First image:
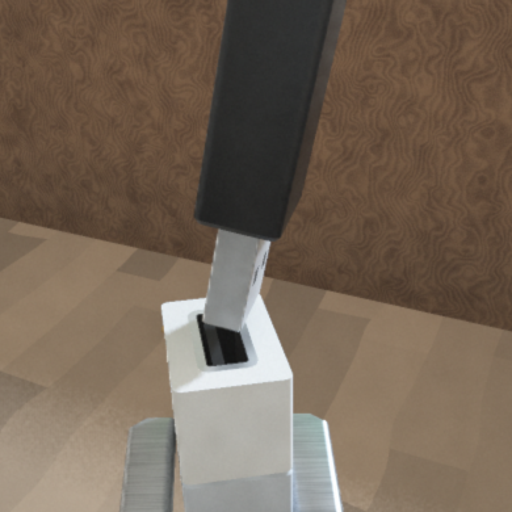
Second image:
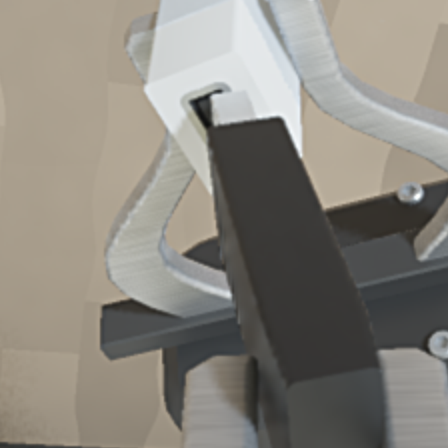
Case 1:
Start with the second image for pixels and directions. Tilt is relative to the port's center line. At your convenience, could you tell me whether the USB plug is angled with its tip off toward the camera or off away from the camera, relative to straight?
Away

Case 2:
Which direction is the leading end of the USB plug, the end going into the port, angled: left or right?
left

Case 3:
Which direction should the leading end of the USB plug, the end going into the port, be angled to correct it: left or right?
right

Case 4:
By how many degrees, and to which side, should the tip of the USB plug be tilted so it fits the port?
11° to the right

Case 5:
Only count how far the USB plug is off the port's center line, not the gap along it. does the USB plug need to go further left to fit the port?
yes

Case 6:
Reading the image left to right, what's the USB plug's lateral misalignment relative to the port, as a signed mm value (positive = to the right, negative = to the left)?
+1 mm

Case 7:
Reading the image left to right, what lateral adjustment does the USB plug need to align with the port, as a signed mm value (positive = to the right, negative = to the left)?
-1 mm

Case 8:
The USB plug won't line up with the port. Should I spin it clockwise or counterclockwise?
Spin it 21° counterclockwise.

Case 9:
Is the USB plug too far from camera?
No
